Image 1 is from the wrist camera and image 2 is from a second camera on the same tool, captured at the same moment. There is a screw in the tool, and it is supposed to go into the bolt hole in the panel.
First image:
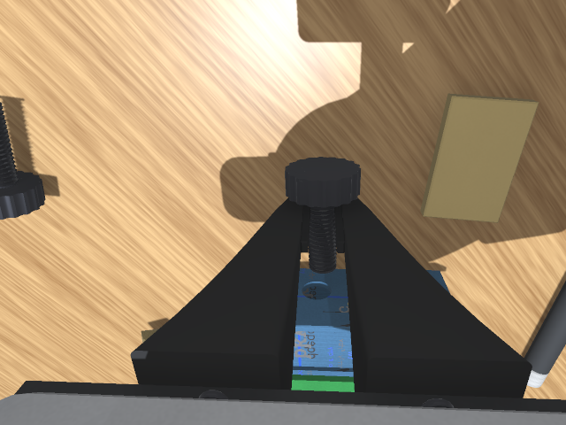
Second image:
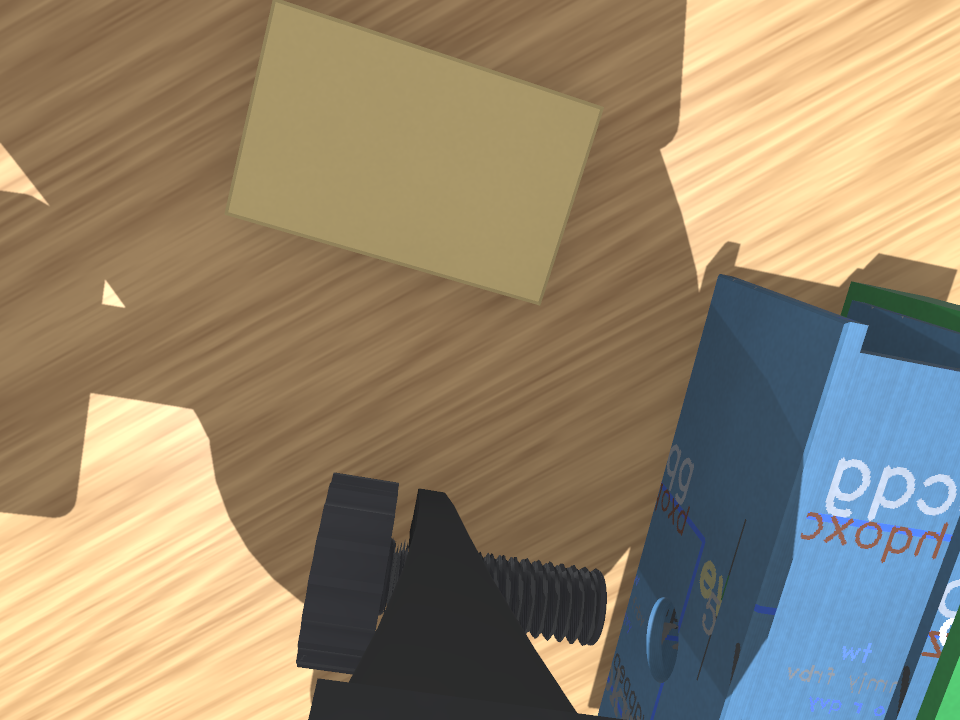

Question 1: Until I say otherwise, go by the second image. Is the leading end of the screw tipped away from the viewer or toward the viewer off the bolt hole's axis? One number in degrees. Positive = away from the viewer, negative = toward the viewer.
-1

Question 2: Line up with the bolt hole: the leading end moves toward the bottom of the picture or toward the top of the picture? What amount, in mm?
down, 3.4 mm

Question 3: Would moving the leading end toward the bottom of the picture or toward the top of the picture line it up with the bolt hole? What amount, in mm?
down, 3.4 mm

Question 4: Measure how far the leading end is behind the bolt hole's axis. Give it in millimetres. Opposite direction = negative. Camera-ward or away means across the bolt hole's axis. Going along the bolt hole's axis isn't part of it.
0.6
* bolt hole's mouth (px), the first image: (316, 290)
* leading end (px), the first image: (322, 266)
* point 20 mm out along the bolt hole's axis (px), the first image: (316, 251)
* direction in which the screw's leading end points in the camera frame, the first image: [0.04, 0.90, 0.43]
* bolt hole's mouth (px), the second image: (661, 639)
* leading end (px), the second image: (596, 607)
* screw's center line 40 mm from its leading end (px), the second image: (343, 570)
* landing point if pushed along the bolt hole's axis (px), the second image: (661, 616)
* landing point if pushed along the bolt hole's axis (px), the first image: (322, 287)

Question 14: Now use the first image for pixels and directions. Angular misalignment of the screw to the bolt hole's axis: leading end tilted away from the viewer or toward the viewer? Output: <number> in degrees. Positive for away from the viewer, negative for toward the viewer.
-1

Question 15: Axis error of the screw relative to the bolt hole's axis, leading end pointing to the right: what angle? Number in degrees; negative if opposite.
0

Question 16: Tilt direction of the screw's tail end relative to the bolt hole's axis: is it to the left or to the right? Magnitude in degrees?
0 degrees
